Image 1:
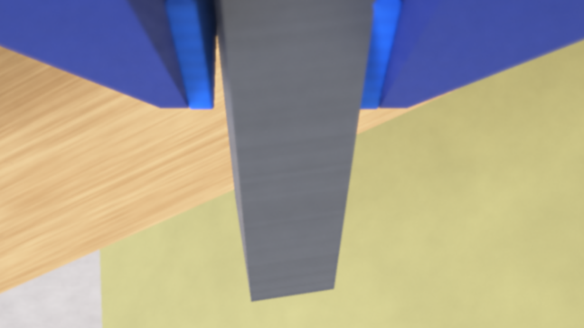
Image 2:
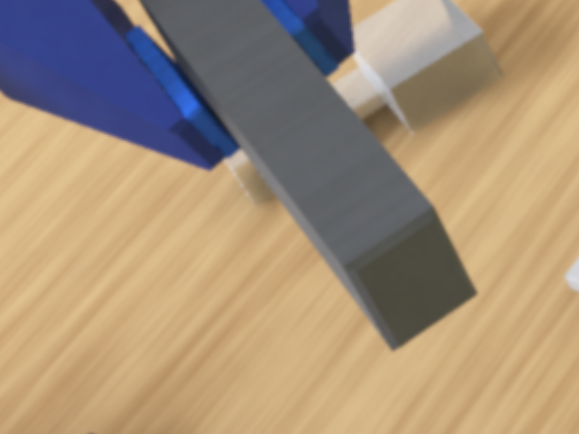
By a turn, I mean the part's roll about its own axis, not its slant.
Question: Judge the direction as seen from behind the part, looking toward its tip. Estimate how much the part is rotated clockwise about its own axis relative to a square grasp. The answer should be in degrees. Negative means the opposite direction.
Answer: -9
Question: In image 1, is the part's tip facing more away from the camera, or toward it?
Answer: away
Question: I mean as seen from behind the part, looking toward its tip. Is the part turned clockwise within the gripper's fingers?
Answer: no
